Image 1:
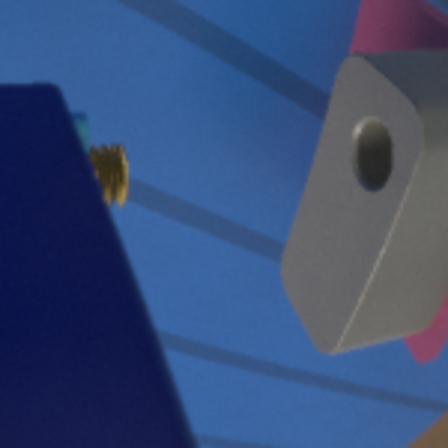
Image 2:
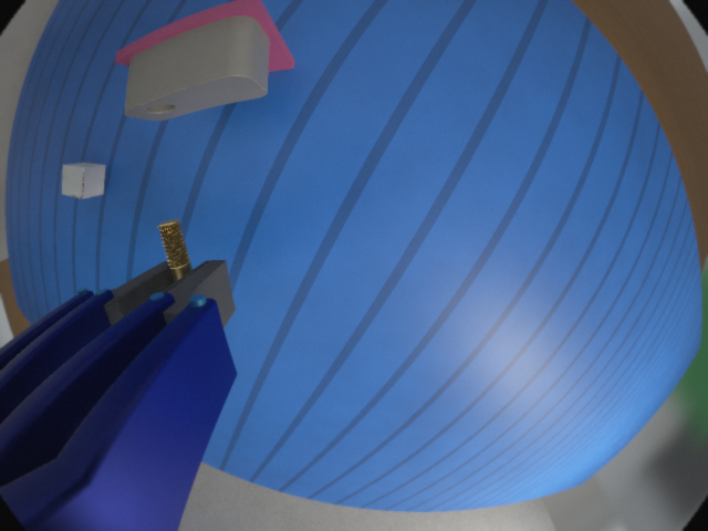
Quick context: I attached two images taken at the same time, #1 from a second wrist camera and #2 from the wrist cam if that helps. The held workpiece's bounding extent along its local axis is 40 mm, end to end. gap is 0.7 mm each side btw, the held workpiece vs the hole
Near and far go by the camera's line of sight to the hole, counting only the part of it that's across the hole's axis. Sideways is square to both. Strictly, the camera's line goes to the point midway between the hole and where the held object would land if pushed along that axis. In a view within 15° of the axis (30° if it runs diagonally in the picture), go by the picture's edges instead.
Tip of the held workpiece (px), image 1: (122, 174)
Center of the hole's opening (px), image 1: (371, 154)
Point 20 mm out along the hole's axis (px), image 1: (272, 164)
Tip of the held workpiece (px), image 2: (168, 221)
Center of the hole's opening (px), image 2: (160, 109)
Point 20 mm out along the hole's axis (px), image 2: (160, 158)
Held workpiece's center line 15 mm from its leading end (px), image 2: (177, 257)
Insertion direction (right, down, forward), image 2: [-0.01, -0.94, -0.34]
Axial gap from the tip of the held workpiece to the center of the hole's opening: 45 mm
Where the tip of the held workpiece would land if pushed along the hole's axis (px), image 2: (162, 109)
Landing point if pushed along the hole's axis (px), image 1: (367, 152)
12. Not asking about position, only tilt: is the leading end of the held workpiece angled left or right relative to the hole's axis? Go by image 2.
Left
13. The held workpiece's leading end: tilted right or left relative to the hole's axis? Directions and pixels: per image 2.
Left
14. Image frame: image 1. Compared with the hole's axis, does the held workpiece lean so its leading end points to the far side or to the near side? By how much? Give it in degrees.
Near side, 5°
